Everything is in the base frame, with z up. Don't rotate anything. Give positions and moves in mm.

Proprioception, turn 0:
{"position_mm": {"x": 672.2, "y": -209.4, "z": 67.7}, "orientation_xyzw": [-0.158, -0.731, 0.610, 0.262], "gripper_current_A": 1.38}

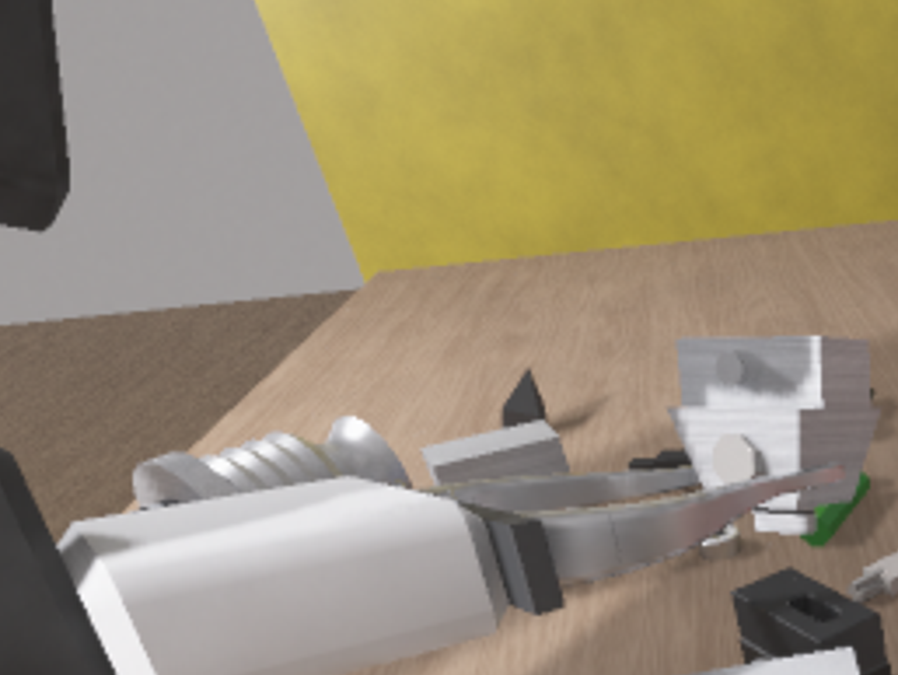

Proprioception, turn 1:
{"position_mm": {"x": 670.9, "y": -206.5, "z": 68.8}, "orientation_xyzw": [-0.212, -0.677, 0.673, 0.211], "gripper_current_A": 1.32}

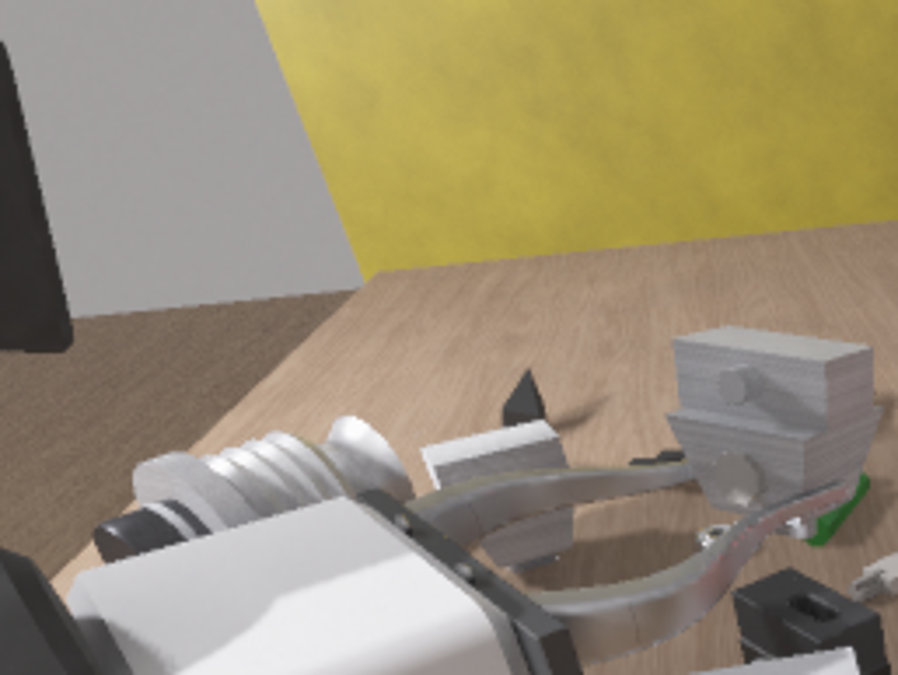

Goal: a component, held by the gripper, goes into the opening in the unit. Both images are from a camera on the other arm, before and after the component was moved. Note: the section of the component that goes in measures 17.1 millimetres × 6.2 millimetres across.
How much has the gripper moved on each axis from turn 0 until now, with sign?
{"x": -1.3, "y": 2.9, "z": 1.1}
